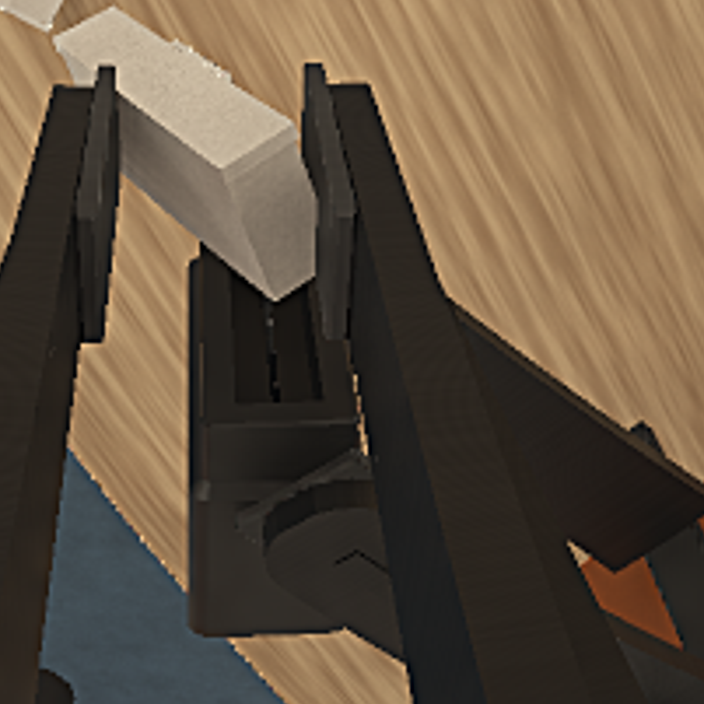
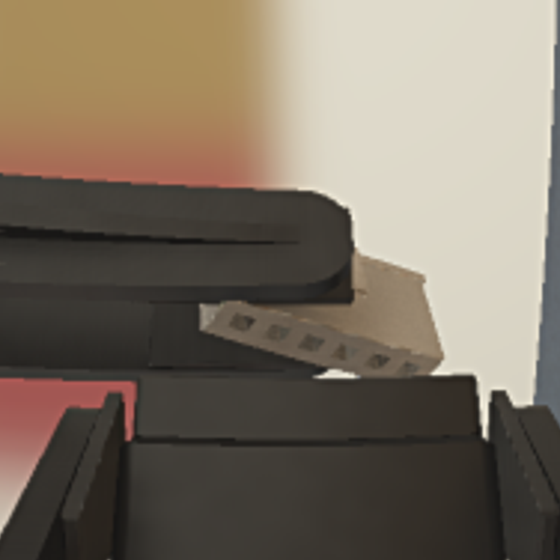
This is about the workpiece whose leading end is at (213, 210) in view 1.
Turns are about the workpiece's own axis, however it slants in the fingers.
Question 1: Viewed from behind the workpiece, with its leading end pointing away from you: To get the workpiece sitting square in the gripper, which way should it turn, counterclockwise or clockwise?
clockwise
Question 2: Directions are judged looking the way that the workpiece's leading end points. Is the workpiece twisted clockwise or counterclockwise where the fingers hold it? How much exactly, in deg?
counterclockwise, 31°
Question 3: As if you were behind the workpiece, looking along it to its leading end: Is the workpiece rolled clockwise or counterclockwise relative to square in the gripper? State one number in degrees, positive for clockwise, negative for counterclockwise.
-31
